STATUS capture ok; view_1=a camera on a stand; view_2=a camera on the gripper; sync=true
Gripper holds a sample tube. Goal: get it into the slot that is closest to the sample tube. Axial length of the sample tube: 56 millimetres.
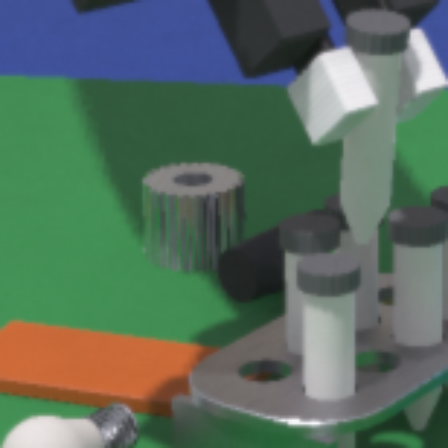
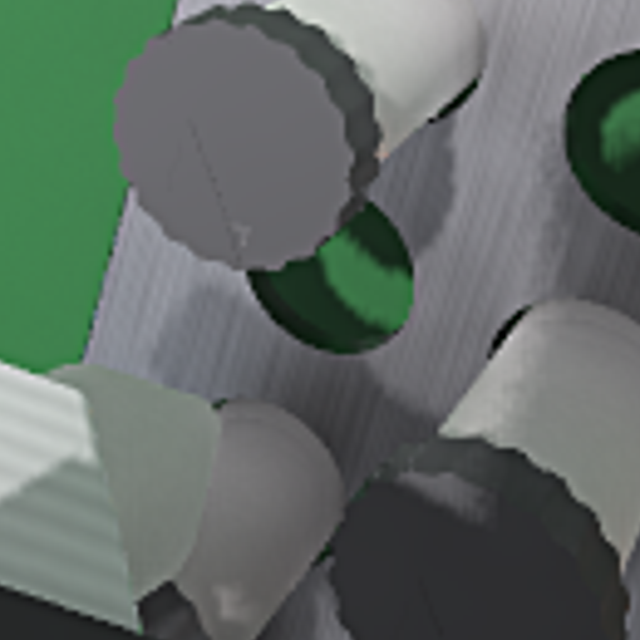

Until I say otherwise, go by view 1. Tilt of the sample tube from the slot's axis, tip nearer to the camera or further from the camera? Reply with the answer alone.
Further
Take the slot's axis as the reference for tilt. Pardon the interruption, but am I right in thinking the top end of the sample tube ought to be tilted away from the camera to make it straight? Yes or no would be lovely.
Yes
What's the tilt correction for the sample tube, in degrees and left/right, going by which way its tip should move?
4° right
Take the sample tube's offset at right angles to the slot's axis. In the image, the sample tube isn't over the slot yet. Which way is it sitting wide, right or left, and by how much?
Left, 3 mm
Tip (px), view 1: (361, 241)
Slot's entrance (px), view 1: (375, 361)
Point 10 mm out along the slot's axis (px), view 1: (374, 322)
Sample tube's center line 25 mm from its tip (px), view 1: (369, 145)
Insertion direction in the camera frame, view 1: [0.00, 0.94, 0.34]
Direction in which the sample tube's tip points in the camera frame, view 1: [-0.07, 0.90, 0.44]
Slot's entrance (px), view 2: (325, 265)
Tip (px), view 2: (198, 421)
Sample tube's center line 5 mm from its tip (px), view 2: (155, 446)
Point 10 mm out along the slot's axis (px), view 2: (277, 310)
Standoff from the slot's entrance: 30 mm
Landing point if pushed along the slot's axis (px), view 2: (363, 262)
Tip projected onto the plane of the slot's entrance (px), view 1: (362, 361)
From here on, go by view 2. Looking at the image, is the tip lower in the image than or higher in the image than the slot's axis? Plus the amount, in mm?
1 mm higher
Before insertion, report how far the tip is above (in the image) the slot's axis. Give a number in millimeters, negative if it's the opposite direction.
1
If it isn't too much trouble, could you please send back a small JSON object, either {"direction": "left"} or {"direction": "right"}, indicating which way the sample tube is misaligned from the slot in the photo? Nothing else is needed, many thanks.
{"direction": "right"}
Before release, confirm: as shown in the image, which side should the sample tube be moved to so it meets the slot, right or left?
Left
